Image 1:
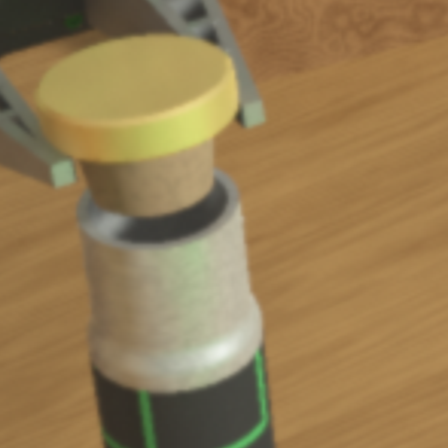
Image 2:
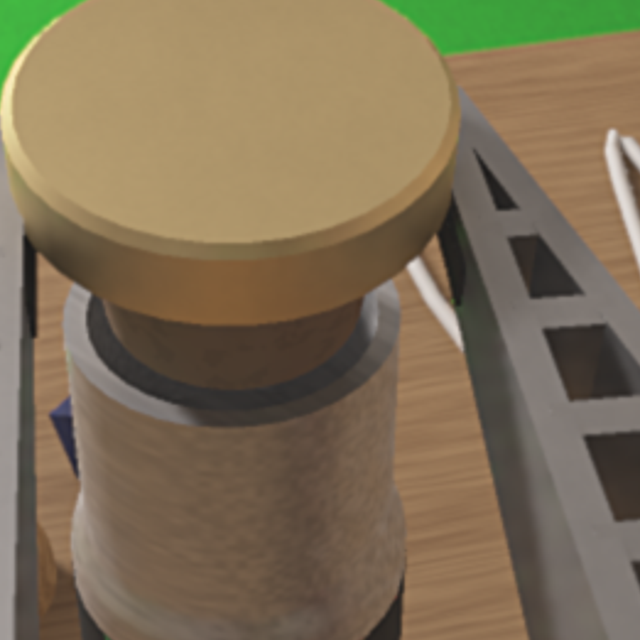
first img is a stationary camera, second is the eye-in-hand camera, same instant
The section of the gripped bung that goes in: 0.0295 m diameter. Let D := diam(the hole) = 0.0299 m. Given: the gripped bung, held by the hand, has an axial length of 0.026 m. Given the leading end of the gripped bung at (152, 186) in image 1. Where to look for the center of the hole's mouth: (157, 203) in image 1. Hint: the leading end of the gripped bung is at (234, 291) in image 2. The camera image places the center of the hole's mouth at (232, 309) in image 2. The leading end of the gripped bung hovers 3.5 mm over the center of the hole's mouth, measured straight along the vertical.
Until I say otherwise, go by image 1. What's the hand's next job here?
Swing the gripped bung's top 2° to the right and 6° toward the viewer, pivoting on its bottom. Shift the gripped bung 0.6 mm to the right and 1.3 mm toward the viewer. Then slide it straight in.
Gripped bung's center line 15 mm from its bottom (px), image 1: (141, 123)
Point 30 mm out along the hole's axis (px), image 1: (141, 82)
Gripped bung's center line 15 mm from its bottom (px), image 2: (232, 180)
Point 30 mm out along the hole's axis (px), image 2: (224, 57)
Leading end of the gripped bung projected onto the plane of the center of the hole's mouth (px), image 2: (234, 317)
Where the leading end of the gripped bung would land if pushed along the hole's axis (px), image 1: (154, 200)
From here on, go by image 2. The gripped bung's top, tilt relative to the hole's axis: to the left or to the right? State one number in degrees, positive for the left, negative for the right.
-1
